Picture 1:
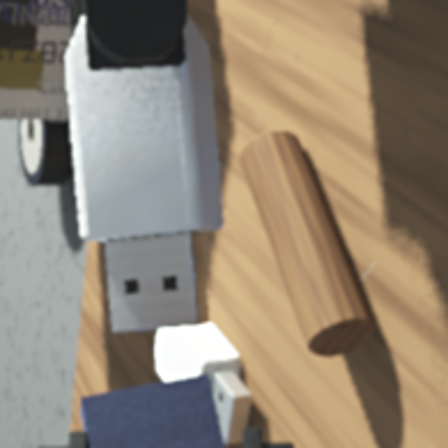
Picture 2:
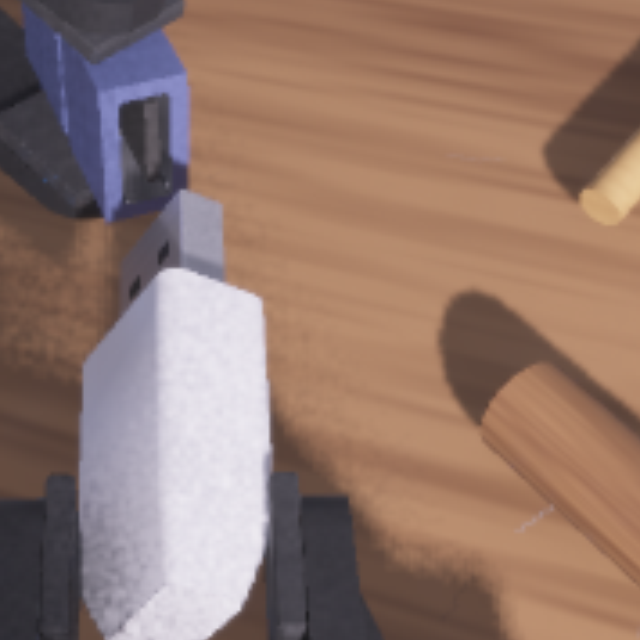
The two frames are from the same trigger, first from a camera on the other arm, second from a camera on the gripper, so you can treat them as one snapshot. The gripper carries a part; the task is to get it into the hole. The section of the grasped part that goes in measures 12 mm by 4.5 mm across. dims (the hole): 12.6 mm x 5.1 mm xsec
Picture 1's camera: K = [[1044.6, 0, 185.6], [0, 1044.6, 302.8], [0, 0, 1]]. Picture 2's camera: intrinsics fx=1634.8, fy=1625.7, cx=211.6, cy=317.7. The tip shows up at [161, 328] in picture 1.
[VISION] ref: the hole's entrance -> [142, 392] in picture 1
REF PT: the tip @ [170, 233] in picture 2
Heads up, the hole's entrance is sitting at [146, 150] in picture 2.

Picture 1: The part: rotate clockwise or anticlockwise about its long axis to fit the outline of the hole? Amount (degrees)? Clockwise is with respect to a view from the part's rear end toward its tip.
Anticlockwise, 29.5°
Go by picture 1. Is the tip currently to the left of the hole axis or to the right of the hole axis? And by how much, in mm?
Right, 4 mm
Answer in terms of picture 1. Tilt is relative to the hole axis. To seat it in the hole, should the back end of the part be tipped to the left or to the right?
left
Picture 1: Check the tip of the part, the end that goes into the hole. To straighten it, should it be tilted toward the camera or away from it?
Toward the camera
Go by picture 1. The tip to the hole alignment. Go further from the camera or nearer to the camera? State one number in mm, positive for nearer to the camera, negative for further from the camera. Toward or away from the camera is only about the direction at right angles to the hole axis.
0
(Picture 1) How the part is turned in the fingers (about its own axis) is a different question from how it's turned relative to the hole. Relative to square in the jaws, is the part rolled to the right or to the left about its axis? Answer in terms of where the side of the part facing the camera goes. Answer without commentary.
Left
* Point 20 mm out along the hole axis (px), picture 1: [112, 246]
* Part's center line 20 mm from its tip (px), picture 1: [148, 173]
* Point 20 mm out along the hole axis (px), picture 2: [217, 287]
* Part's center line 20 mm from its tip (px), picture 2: [171, 403]
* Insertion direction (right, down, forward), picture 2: [-0.34, -0.67, 0.66]
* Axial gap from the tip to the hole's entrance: 8 mm
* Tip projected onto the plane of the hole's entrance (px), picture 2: [144, 182]
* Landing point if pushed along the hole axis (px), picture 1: [173, 386]
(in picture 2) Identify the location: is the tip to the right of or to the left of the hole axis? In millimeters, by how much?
Left, 2 mm
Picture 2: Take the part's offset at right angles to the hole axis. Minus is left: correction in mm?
2 mm
